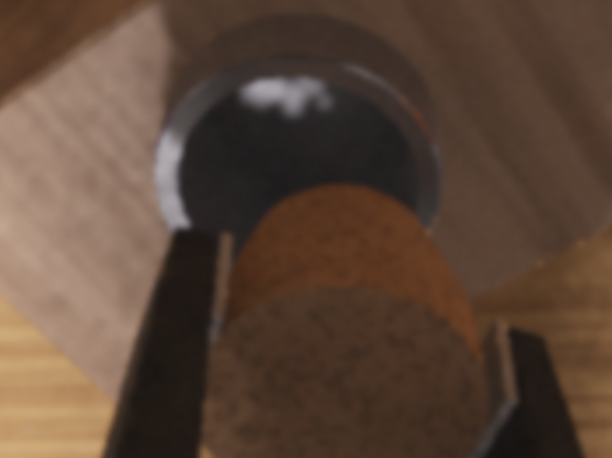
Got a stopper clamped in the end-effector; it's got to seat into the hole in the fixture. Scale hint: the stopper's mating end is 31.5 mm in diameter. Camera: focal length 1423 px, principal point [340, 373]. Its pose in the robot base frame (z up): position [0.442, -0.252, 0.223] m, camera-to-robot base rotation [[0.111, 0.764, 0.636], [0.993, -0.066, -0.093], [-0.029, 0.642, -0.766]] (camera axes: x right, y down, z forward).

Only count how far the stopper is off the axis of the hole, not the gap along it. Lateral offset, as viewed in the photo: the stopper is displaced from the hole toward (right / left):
Right

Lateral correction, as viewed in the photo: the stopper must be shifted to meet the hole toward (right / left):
Left

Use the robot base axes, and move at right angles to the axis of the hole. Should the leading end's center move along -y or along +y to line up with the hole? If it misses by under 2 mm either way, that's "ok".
-y

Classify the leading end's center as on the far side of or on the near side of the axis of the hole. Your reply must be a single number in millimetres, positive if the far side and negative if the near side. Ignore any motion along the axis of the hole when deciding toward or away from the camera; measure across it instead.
3.8

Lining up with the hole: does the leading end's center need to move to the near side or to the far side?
near side

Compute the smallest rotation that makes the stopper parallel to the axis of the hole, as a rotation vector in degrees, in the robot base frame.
[2, 1, 0]

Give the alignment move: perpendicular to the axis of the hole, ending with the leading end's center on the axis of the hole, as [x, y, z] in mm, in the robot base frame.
[-4.9, -5.5, 0.0]

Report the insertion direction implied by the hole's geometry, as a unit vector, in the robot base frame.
[0.00, 0.00, -1.00]

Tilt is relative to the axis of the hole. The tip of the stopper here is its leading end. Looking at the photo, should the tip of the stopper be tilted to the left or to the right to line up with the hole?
To the right.

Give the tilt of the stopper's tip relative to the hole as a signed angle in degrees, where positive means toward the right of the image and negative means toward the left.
-2°
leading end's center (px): [340, 265]
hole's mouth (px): [297, 187]
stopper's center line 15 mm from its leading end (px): [340, 336]
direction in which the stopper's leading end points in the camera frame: [0.00, -0.63, 0.78]
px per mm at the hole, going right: 7.6
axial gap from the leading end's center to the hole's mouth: 11.4 mm
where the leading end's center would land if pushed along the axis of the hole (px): [342, 215]
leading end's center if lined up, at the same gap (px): [292, 237]
